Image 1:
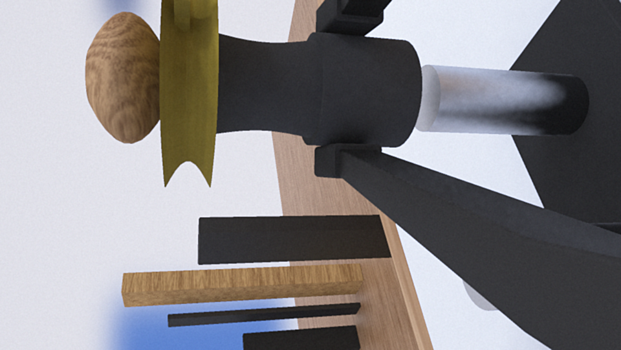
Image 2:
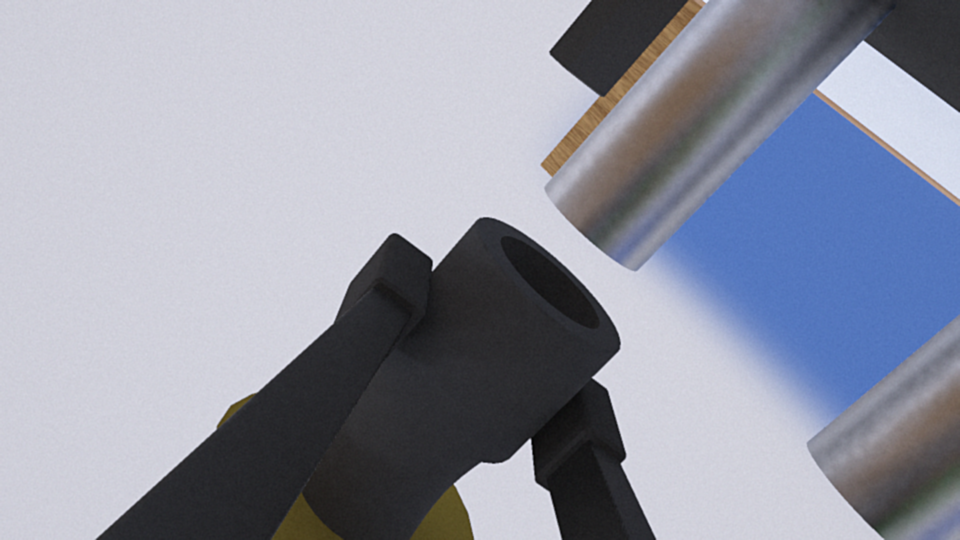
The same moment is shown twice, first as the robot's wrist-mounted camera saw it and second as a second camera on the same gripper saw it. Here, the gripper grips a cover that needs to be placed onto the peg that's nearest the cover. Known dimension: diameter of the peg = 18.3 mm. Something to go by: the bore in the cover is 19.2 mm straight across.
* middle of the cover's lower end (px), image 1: x=397, y=94
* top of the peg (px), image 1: x=423, y=98
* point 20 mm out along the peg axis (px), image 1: x=355, y=94
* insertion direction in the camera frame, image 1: [0.97, 0.01, 0.25]
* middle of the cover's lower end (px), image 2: x=550, y=281
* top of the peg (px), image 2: x=591, y=227
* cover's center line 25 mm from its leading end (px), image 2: x=444, y=394
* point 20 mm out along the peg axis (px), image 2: x=503, y=321
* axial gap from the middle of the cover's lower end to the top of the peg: 9 mm
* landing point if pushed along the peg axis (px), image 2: x=594, y=234
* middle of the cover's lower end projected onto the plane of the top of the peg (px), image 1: x=429, y=96
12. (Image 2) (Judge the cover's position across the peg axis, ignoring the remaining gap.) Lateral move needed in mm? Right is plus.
-1 mm
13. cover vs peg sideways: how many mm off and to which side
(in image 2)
1 mm, right
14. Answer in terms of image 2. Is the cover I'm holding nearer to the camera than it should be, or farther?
It's nearer than it should be.
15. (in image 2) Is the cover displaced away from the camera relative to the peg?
No
